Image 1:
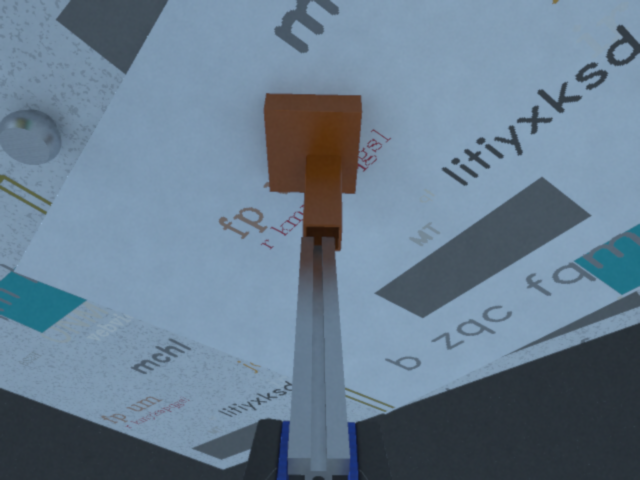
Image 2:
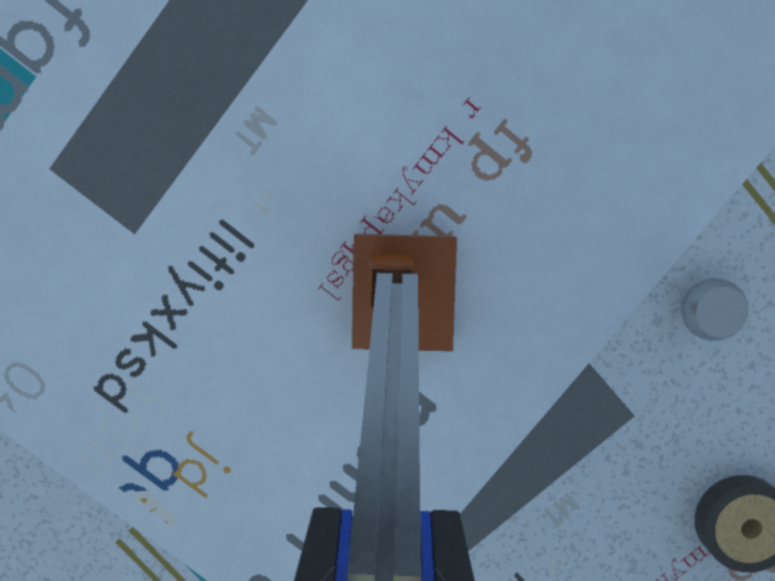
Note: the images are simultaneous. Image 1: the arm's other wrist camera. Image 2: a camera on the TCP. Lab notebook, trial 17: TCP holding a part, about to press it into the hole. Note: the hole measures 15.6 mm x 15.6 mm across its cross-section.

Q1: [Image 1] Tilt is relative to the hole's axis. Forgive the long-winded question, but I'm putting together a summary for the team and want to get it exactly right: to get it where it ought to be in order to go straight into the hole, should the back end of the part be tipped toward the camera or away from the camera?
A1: Away

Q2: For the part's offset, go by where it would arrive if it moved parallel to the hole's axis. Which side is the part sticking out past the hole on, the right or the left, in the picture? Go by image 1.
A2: left

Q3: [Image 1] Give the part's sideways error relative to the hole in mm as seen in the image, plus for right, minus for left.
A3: -2.1 mm

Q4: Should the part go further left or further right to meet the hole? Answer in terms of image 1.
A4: right
